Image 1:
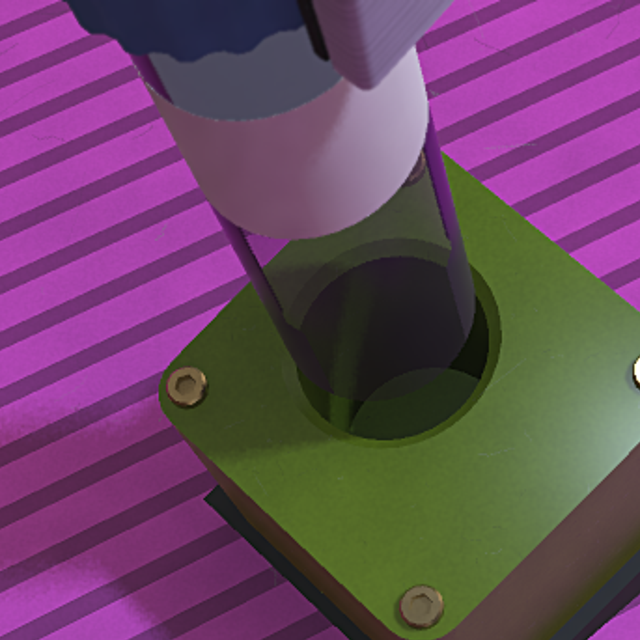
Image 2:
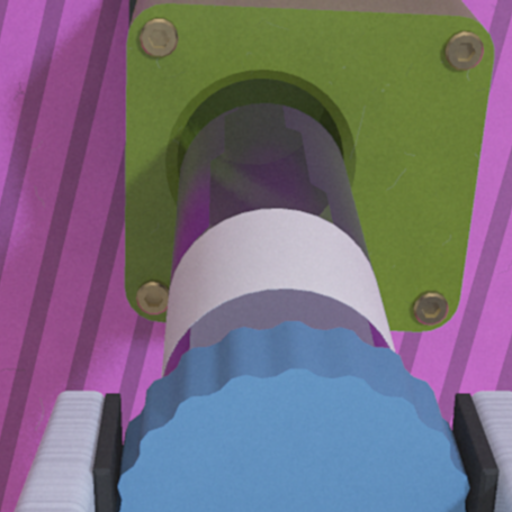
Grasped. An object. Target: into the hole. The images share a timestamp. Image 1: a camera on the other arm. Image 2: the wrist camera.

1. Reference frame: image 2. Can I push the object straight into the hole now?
Yes. It's lined up and straight, so slide it straight in.
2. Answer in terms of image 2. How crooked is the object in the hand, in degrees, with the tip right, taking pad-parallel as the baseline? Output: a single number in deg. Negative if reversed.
0
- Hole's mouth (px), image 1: [389, 342]
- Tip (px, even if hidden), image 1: [378, 311]
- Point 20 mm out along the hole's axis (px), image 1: [367, 285]
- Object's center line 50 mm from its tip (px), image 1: [309, 134]
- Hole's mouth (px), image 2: [260, 165]
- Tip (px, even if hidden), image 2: [262, 183]
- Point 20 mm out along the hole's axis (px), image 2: [264, 202]
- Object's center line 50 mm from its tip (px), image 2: [272, 302]
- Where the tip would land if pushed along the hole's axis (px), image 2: [260, 164]
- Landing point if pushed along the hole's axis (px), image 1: [389, 341]
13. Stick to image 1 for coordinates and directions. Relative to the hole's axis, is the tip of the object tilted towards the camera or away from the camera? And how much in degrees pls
0°
